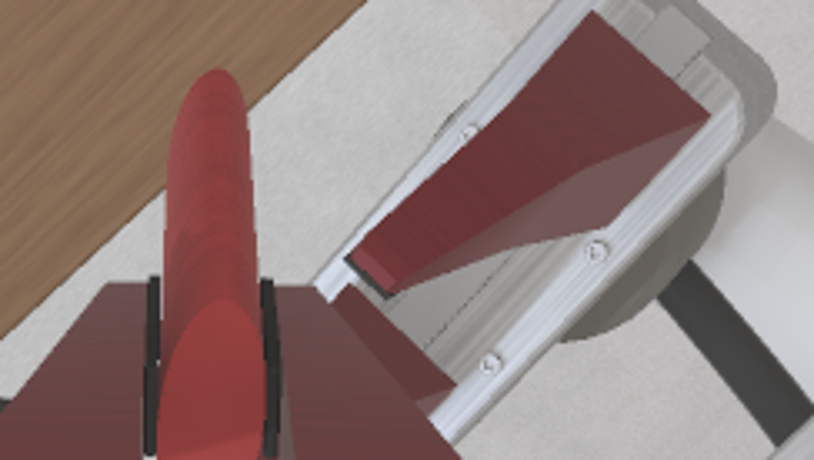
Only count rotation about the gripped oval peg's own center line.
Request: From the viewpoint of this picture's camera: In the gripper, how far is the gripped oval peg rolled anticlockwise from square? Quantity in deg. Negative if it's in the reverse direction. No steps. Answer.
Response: -4

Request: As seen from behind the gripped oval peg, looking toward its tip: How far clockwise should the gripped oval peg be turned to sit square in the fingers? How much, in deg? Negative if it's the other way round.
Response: -4

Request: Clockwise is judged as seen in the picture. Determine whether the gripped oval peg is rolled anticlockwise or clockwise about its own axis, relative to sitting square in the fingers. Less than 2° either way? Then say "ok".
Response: Clockwise
